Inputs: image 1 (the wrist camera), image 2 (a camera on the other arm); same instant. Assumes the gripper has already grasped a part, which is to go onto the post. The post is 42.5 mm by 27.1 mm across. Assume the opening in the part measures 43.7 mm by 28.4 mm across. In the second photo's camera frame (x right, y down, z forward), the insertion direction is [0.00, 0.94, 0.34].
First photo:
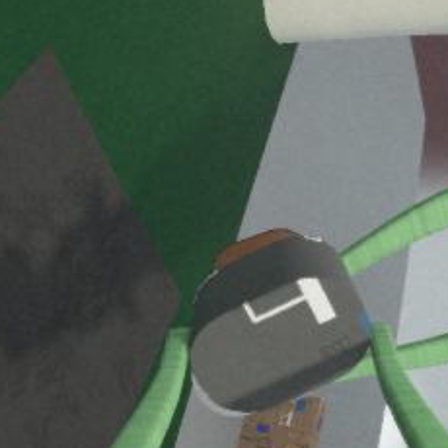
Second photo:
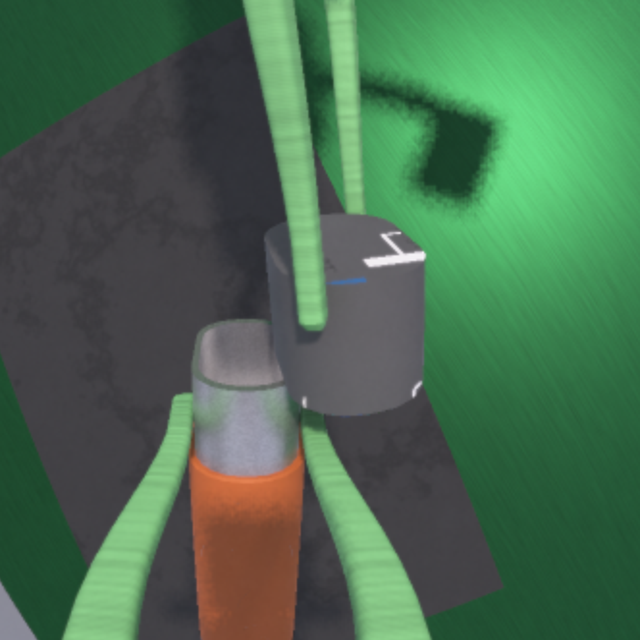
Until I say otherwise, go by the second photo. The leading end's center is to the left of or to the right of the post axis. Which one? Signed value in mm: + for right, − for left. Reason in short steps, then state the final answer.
Leading end at [345, 361], post at [246, 350]
Gap along the axis ≈ 3.3 mm
Pushed straight on, it lands at [344, 373]
Its miss has a component of 98.2 px right
Scale that way ≈ 4.03 px/mm
Offset = 98.2 / 4.03 = 24.4 mm
=> 24.4

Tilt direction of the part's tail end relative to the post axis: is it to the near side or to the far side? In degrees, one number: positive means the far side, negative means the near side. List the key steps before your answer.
Leading end at [345, 361]
20 mm back along its center line: [341, 284]
If it were straight, that would be at [350, 282]
The difference has a component of 1.6 px to the near side
At about 1.5 px/mm, that's 1.6 / 1.5 = 1.1 mm
Its tail end leans asin(1.1 / 20) = 3° that way, so its leading end points to the far side
=> -3

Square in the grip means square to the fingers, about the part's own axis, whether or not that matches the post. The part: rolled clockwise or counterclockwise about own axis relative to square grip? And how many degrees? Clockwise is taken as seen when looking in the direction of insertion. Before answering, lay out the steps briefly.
Across its leading end, its midline runs from [280, 371] to [406, 351]
Square in the fingers, that would run from [282, 357] to [409, 365]
So it's rolled about 25° counterclockwise
=> Counterclockwise, 25 deg

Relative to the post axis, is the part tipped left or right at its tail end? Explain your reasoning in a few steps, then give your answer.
Leading end at [345, 361]
20 mm back along its center line: [341, 284]
If it were straight, that would be at [350, 282]
The difference has a component of 8.4 px left
At about 4.4 px/mm, that's 8.4 / 4.4 = 1.9 mm
Its tail end leans asin(1.9 / 20) = 5° that way, so its leading end points right
=> Left

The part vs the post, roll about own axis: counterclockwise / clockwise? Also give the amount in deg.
Counterclockwise, 6 deg

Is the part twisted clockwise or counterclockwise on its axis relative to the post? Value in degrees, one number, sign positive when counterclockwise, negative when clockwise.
6

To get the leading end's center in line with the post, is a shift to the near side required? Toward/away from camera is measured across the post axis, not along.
No
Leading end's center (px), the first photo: [271, 297]
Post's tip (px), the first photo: [258, 372]
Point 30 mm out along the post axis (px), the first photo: [256, 424]
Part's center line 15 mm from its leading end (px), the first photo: [276, 321]
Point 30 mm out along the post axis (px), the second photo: [246, 237]
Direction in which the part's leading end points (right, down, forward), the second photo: [0.10, 0.92, 0.38]
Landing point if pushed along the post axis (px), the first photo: [271, 293]

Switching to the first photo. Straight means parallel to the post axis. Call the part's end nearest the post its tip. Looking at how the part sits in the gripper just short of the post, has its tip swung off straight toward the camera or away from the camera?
Its tip has swung 4° toward the camera.
